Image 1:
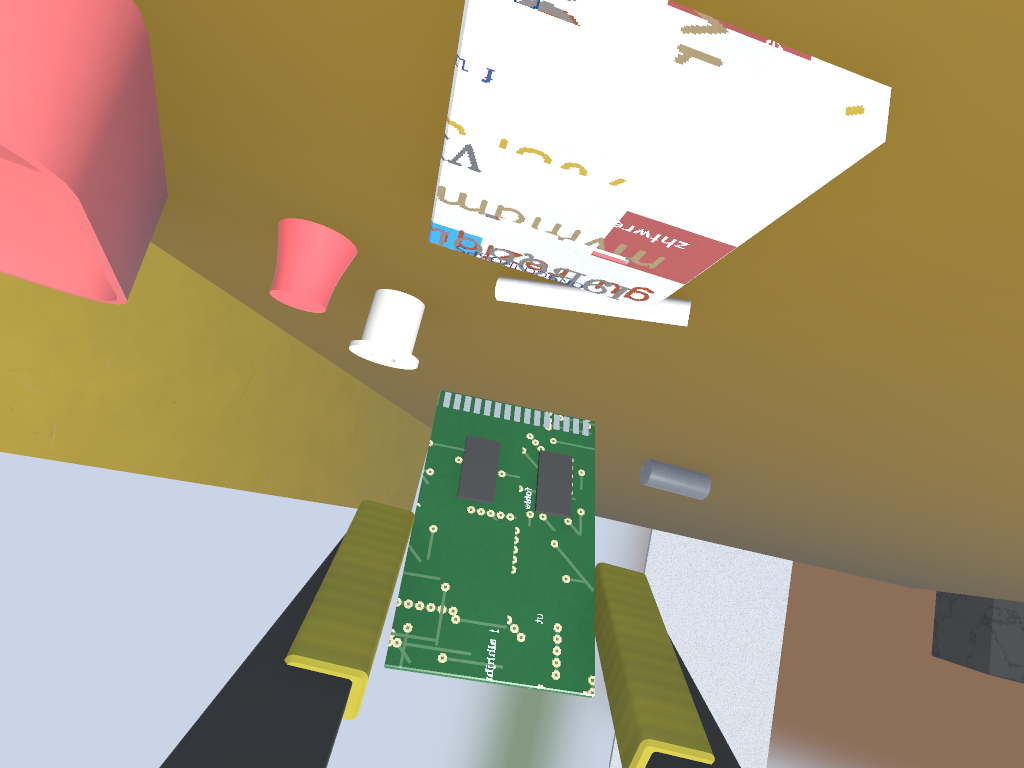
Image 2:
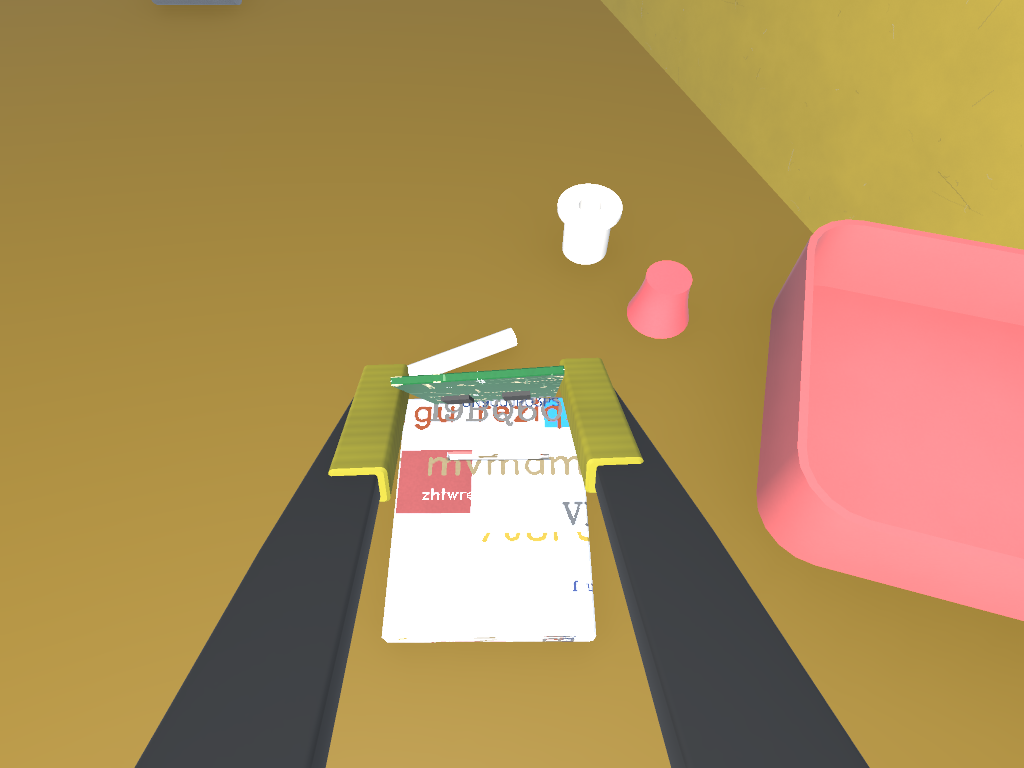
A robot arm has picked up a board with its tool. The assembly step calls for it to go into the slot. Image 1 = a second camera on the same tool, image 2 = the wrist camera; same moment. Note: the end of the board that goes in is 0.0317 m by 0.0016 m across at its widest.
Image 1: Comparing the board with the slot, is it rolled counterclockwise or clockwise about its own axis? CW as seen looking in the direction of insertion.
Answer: Counterclockwise
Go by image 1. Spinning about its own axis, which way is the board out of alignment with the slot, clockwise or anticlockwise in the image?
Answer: It's out anticlockwise.
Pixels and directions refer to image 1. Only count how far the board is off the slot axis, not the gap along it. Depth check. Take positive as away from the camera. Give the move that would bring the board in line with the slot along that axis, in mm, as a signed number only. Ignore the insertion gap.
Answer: +1
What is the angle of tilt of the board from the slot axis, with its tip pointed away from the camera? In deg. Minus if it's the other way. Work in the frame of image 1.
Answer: +26
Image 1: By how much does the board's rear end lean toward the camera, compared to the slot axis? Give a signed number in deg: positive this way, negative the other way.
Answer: +26
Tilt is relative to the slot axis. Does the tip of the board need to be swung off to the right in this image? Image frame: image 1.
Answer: Yes.
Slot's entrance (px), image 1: (557, 239)
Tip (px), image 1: (518, 407)
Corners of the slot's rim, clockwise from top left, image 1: (485, 214), (628, 259), (624, 263), (484, 218)
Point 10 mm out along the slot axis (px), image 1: (547, 282)
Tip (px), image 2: (495, 397)
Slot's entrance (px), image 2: (498, 455)
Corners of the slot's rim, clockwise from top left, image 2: (448, 453), (548, 452), (549, 458), (448, 459)
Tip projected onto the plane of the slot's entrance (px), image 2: (498, 458)
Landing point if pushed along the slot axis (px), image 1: (558, 237)
